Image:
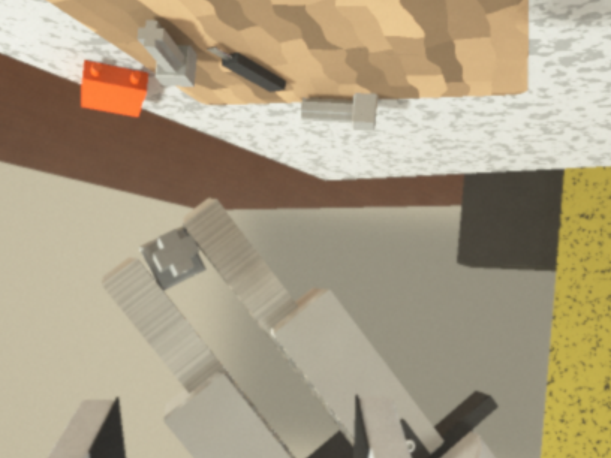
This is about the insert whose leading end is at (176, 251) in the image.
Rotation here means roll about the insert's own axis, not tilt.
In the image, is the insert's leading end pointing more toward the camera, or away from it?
Toward
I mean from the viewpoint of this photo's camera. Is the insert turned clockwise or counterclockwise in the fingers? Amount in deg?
Clockwise, 11°
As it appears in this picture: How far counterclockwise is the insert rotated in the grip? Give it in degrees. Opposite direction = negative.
-11
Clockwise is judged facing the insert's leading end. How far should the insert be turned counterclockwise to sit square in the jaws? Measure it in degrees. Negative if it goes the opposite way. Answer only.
11
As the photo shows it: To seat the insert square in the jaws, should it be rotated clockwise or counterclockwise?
Counterclockwise
